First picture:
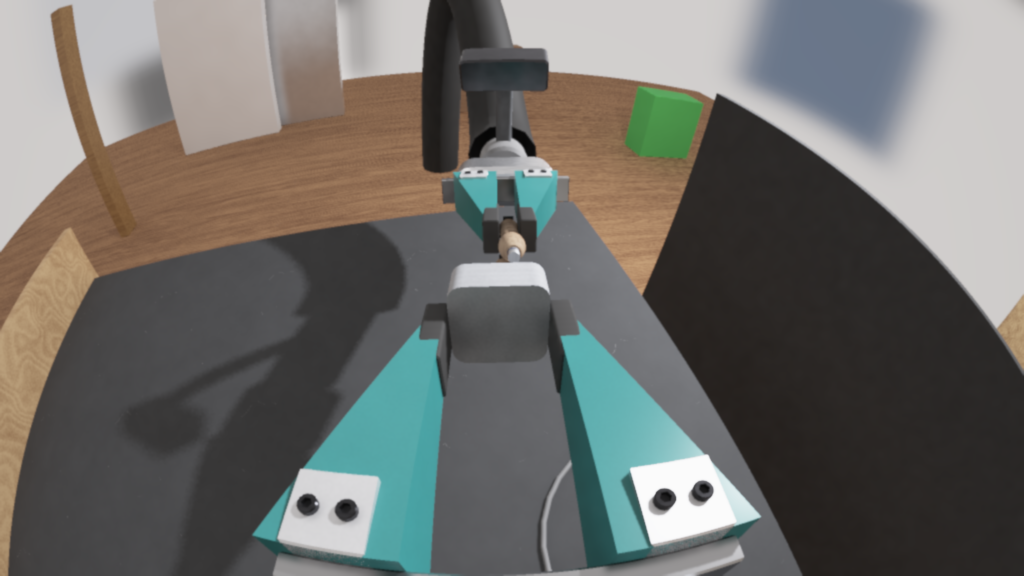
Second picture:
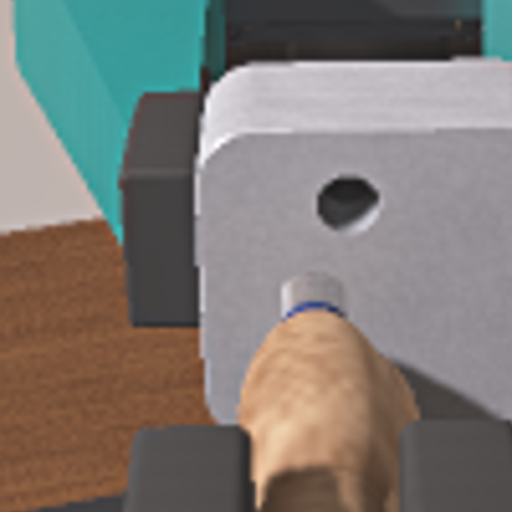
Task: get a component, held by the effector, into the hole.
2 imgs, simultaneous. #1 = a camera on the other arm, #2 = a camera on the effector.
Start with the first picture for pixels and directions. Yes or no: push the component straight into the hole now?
No. Tilt the component's back end 8 degrees toward the viewer, pivoting on its tip. Shift the component 3.1 mm to the left. Then slide it straight in.
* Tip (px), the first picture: [513, 257]
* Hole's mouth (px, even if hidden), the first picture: [507, 280]
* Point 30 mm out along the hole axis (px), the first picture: [505, 246]
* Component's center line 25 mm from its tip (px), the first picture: [510, 241]
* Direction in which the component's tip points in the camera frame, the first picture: [0.05, 0.38, -0.92]
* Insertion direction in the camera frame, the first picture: [0.04, 0.51, -0.86]
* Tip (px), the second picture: [313, 296]
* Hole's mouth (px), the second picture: [348, 205]
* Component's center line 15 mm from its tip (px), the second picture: [318, 417]
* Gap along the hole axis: 17.8 mm
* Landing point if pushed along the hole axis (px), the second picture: [312, 201]
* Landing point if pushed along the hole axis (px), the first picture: [516, 279]
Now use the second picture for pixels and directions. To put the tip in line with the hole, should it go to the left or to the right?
Right
